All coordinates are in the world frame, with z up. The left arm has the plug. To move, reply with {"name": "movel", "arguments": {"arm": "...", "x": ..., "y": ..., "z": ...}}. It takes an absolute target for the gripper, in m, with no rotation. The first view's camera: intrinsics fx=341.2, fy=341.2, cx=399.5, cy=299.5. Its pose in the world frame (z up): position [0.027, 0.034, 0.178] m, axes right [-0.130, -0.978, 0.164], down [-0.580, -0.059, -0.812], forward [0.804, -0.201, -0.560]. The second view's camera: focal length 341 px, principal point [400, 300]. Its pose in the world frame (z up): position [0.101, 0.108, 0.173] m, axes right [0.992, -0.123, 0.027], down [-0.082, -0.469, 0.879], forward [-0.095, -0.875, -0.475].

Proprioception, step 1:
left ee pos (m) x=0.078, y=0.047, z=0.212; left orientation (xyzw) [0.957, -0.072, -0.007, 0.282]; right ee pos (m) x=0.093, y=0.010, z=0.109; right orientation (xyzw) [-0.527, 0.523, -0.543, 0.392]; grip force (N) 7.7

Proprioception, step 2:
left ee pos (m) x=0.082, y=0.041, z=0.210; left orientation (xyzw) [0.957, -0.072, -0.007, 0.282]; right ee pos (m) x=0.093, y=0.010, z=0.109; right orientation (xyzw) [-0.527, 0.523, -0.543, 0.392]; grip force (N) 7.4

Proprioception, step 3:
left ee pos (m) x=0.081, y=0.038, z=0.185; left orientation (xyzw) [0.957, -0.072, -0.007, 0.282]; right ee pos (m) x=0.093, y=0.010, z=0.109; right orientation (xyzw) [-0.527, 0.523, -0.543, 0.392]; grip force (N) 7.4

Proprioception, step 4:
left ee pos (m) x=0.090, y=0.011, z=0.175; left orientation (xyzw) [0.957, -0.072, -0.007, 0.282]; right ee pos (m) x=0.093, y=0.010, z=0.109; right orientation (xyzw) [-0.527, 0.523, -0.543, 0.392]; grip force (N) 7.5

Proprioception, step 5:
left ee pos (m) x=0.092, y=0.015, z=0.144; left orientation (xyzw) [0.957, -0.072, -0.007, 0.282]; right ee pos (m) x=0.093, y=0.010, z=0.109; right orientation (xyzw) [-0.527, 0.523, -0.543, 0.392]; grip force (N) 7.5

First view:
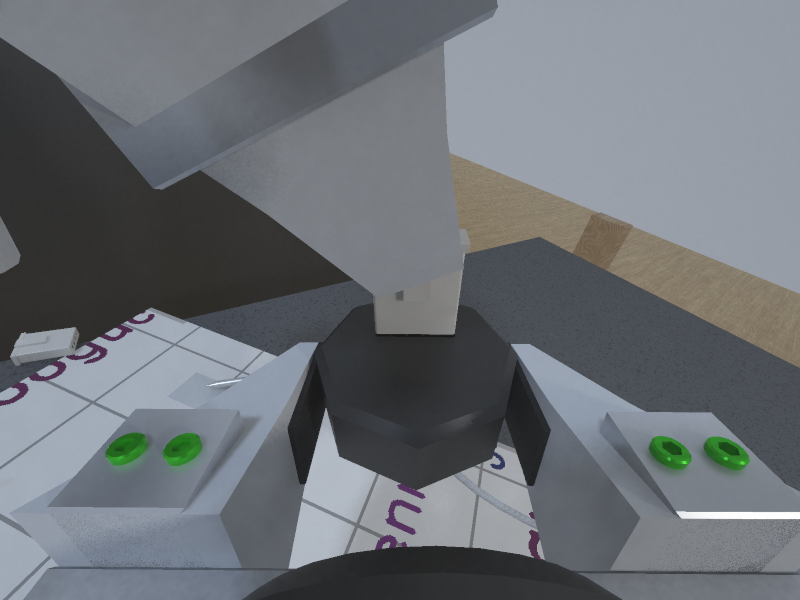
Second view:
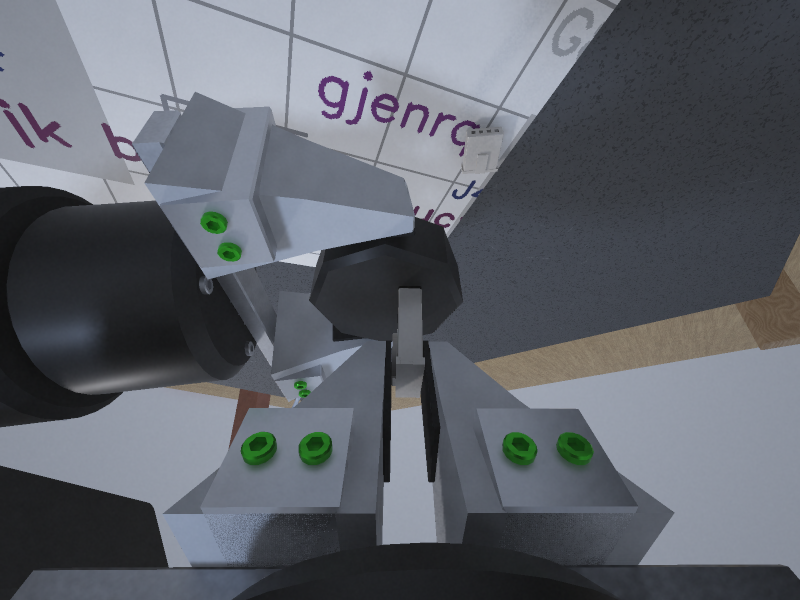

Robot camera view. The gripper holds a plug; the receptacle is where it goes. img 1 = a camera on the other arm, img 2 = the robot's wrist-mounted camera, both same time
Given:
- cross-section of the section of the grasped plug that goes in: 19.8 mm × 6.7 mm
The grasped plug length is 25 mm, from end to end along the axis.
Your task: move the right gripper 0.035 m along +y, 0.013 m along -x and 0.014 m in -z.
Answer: {"name": "movel", "arguments": {"arm": "right", "x": 0.080, "y": 0.045, "z": 0.095}}
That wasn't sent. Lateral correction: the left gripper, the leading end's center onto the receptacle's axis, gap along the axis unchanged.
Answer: {"name": "movel", "arguments": {"arm": "left", "x": 0.092, "y": 0.015, "z": 0.144}}
